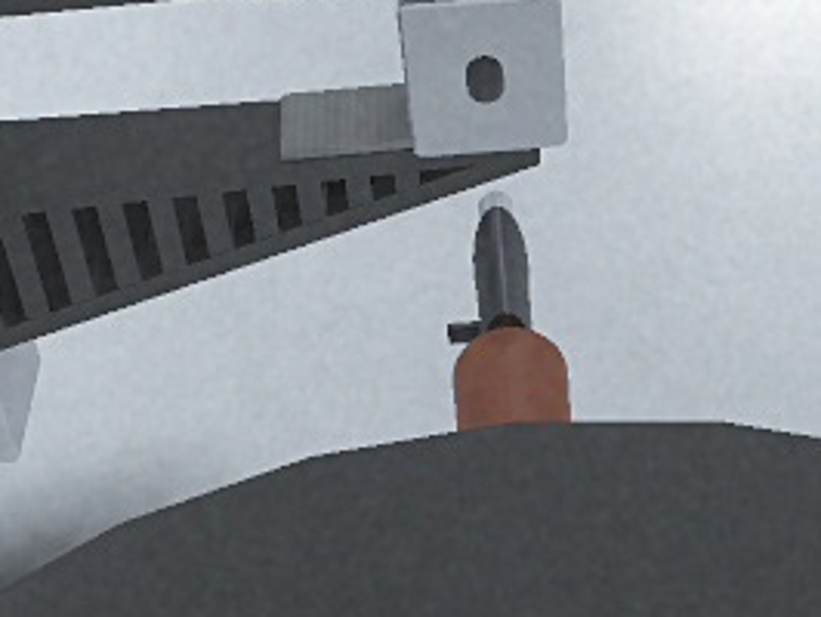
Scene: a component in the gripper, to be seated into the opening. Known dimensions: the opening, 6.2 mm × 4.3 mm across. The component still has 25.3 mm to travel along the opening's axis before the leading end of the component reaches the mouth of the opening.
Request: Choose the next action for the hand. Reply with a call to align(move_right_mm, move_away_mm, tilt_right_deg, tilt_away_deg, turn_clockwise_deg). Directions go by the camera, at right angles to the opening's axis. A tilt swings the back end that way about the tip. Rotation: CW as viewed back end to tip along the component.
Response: align(0.0, 0.0, 0, 0, 0)
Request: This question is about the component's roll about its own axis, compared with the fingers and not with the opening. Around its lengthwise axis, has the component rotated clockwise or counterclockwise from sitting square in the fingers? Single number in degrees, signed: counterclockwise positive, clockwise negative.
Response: 0
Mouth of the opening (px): (485, 79)
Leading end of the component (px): (496, 208)
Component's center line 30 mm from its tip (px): (512, 408)
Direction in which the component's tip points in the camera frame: [-0.08, -0.62, 0.78]
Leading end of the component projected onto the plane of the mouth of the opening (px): (485, 79)
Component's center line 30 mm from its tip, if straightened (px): (512, 408)
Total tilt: 0 degrees
